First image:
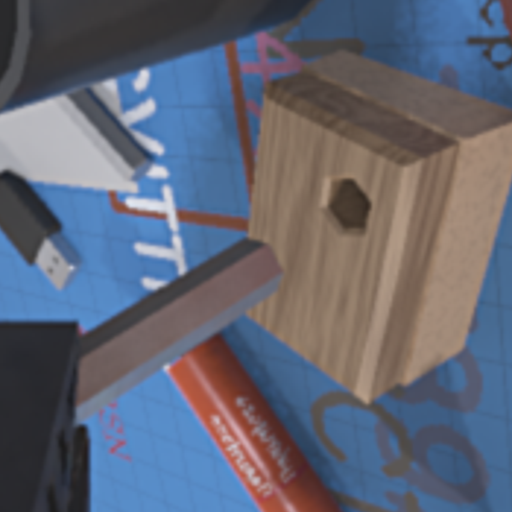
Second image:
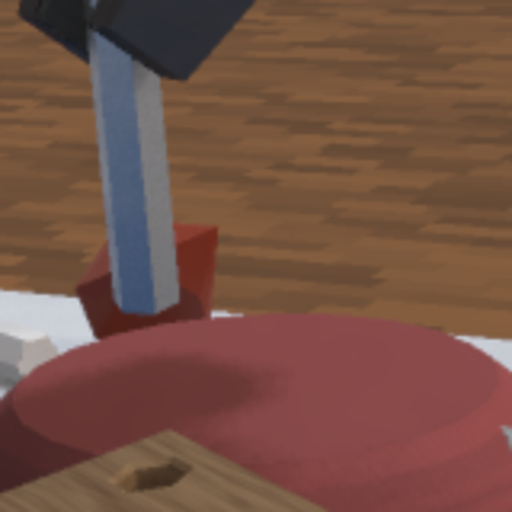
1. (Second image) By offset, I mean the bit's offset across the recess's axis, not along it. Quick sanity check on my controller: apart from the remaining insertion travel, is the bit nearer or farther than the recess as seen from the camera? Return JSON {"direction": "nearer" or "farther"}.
{"direction": "farther"}
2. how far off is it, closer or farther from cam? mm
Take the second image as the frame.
farther, 2 mm
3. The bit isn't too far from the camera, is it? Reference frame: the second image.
Yes, it is.
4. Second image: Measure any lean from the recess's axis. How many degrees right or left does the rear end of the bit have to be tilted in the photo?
5° left.
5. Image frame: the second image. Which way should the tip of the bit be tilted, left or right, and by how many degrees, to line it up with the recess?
Right, 5 degrees
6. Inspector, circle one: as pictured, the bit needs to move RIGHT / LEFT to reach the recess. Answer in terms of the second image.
Left
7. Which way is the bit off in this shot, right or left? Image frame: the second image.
It's off to the right.
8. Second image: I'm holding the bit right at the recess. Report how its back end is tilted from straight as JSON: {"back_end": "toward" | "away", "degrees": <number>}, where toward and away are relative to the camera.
{"back_end": "toward", "degrees": 5}
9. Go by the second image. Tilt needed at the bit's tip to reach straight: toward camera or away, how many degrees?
Toward, 5°
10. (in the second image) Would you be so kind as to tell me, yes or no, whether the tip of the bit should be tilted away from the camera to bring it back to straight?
No
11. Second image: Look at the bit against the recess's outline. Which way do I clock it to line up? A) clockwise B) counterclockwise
B
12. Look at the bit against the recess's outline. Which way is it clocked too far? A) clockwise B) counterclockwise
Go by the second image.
A
